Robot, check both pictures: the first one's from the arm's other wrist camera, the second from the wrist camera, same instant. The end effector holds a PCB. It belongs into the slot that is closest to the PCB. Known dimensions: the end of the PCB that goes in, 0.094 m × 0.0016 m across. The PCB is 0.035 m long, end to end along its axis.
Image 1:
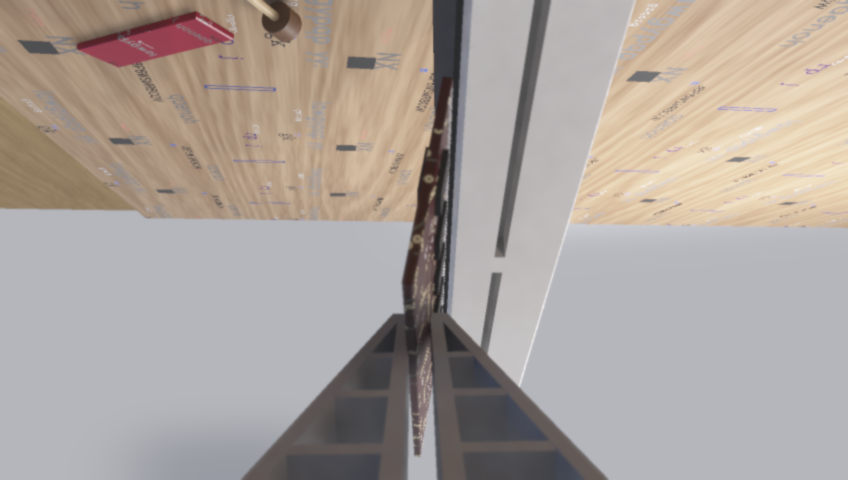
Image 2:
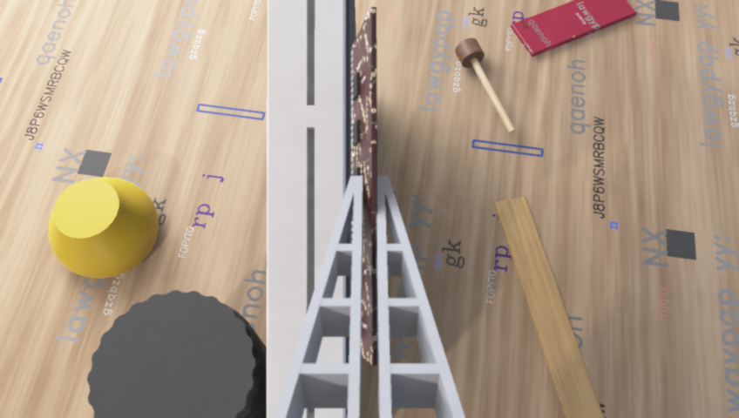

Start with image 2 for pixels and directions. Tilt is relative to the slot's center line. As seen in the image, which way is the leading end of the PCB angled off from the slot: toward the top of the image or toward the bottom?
bottom

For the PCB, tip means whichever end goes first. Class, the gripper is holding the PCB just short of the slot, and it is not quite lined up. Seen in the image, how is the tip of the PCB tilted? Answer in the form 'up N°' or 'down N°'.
down 3°

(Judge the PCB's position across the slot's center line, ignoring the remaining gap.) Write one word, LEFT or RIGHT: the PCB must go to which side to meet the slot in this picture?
LEFT

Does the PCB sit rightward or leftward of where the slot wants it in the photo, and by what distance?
Rightward, 14.3 mm

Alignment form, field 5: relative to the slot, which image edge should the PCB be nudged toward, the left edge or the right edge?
Left edge

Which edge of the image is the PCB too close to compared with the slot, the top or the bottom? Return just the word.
top

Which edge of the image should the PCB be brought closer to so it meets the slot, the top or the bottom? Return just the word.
bottom

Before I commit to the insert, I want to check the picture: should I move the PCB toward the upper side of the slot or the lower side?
Move it toward the lower side in the picture.

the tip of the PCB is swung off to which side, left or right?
left

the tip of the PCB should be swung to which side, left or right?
right

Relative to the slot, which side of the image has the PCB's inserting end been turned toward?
Left
